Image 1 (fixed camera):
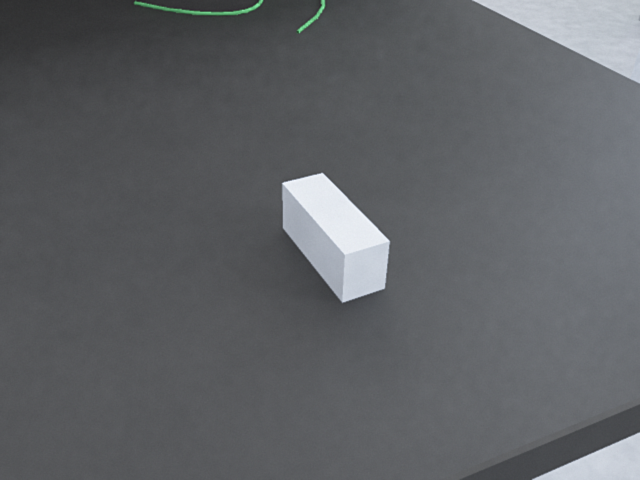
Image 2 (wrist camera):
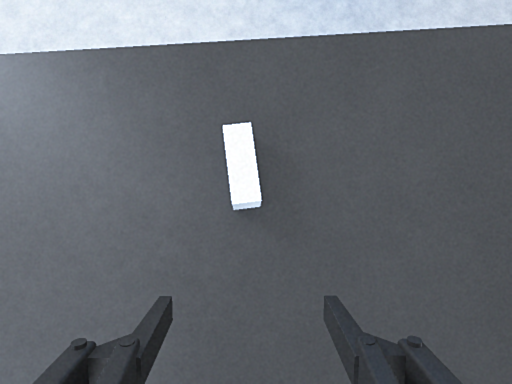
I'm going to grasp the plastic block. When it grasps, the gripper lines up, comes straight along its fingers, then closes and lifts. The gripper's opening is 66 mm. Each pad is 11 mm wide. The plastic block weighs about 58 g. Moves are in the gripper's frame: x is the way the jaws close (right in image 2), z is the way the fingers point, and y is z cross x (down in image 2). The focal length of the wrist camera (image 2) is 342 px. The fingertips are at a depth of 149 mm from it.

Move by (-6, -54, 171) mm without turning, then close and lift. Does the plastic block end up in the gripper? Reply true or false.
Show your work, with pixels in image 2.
Open fingertips: (206, 163) and (278, 163)
Their height above the table: 35 mm
Way in: clear.
Between the pads: nothing. They close 1 mm short of it.
Answer: false
